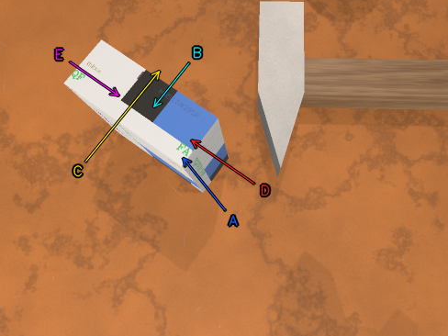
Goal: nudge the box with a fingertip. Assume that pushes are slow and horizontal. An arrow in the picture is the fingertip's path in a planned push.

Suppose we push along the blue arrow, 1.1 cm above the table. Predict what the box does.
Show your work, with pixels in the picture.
The push goes from (225, 210) to (183, 158).
In the picture, it goes mostly up.
The center of mass is at (159, 126). Projected to the push's height, it's at (169, 140).
The push's line passes through the center of mass.
Pushing up, through the center of mass, slides it with almost no turn.
Answer: It slides along with almost no turn.
